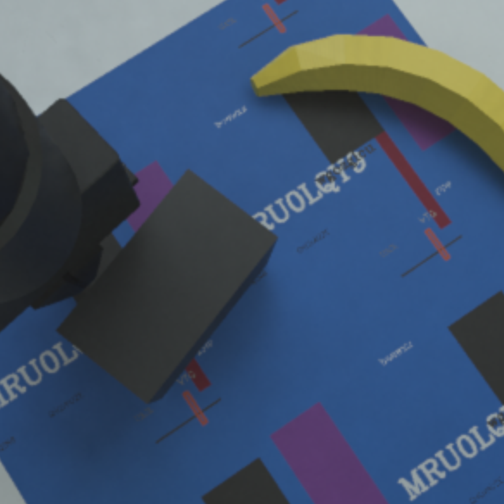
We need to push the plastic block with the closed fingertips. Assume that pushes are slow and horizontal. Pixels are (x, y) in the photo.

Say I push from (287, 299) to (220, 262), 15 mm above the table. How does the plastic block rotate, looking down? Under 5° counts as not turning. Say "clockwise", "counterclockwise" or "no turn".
counterclockwise
